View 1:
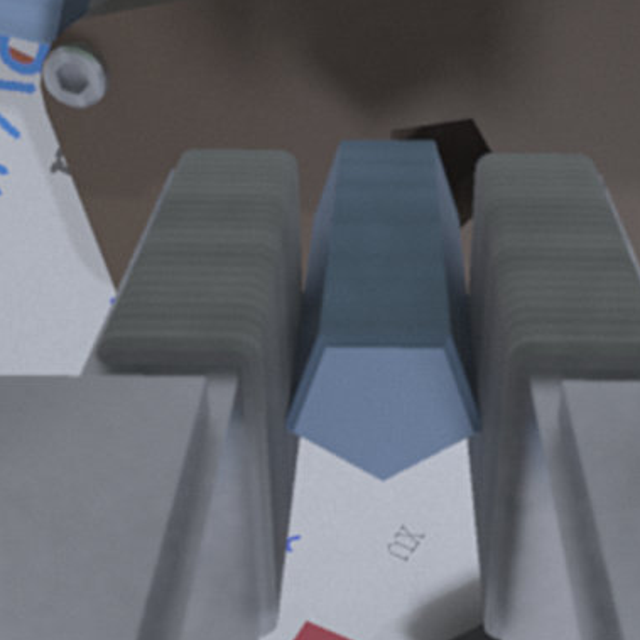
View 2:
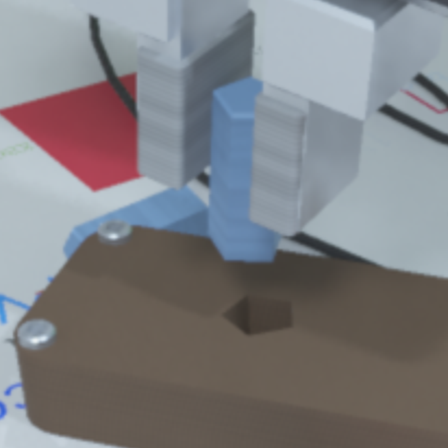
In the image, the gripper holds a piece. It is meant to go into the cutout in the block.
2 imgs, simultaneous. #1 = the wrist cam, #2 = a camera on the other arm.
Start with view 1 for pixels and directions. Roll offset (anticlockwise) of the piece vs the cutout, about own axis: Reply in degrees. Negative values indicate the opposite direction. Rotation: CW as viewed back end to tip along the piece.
-13
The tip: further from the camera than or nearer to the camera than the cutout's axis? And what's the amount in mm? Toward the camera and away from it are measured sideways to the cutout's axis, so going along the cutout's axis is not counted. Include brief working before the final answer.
View 1: tip at (386, 192), cutout at (442, 174)
View 2: tip at (246, 244), cutout at (260, 314)
Let g be the gap along the axis, d the offset away from view 1's camera, and s the offset to the right in view 1
s ≈ -5.1 mm
In view 1 it looks 2.4 mm out along the axis: 0.44 g + 0.9 d + 0.05 s = 2.4
In view 2 it looks 12.7 mm out along the axis: 0.84 g - 0.42 d - 0.35 s = 12.7
Solving: g = 11.6 mm, d = -2.7 mm
Final answer: nearer, 2.7 mm
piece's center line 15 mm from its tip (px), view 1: (385, 283)
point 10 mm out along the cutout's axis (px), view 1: (435, 219)
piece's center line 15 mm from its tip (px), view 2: (250, 173)
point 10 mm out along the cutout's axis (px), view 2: (258, 267)
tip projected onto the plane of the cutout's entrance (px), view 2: (248, 299)
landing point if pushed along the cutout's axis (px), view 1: (399, 142)
